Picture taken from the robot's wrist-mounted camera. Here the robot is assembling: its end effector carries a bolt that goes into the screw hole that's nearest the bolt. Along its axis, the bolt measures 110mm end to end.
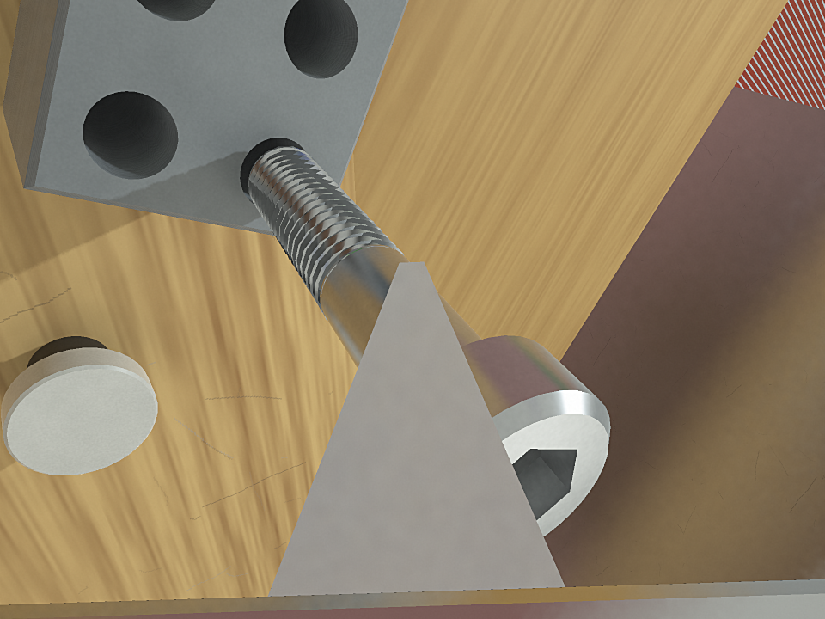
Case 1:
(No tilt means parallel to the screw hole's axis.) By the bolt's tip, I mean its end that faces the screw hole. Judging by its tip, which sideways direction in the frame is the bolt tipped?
Right
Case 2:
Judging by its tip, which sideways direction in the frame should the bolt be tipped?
Left
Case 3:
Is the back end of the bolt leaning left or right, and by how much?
Left, 7°
